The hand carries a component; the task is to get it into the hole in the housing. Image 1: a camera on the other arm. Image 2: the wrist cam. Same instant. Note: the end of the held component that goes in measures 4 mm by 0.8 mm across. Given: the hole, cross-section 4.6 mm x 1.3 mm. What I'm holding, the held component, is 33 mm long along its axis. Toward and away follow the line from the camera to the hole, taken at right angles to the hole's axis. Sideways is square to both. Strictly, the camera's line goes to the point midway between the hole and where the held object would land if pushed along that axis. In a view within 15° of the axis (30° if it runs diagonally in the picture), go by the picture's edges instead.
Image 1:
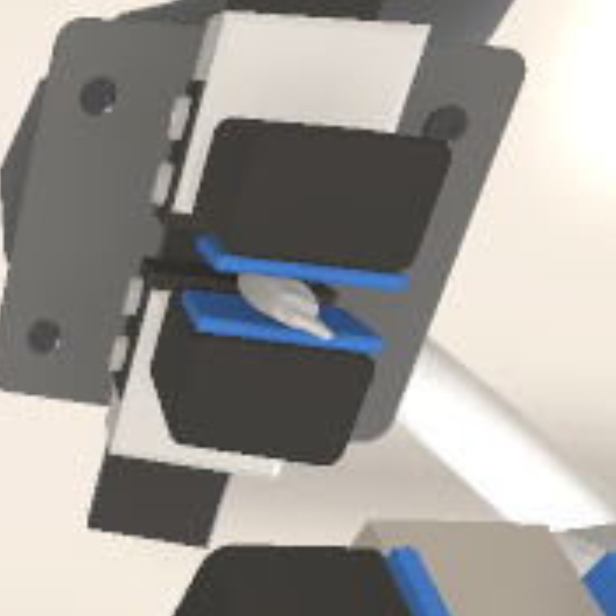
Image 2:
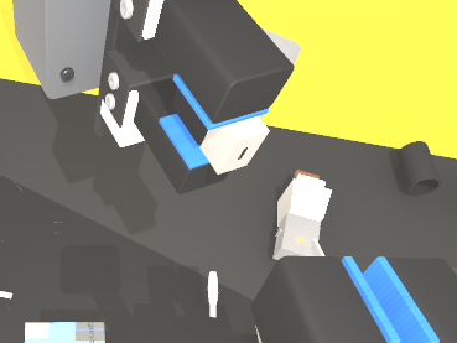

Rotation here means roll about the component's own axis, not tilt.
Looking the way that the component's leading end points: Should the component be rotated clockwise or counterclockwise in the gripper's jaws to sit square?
clockwise
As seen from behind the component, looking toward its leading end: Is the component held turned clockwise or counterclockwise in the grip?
counterclockwise
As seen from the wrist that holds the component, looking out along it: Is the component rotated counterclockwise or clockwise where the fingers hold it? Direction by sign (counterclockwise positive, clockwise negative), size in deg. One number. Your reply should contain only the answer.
19
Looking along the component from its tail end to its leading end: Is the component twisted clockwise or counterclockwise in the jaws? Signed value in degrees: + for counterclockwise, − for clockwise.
19
